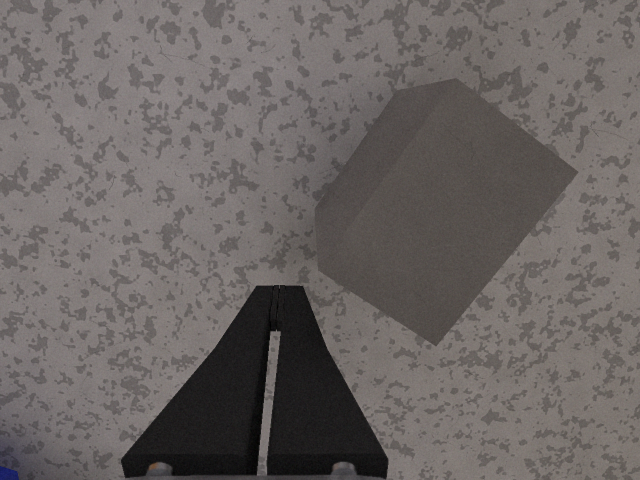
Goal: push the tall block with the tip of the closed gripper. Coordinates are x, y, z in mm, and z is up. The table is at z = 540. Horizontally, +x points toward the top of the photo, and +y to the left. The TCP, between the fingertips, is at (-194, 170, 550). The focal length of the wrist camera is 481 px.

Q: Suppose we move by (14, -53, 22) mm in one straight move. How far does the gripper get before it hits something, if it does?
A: About 33 mm

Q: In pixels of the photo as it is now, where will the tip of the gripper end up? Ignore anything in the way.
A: (443, 272)

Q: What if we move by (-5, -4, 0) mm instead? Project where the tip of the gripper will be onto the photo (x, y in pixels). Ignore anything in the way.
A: (291, 303)

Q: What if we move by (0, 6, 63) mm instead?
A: (241, 386)

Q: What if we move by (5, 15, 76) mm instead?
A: (185, 399)
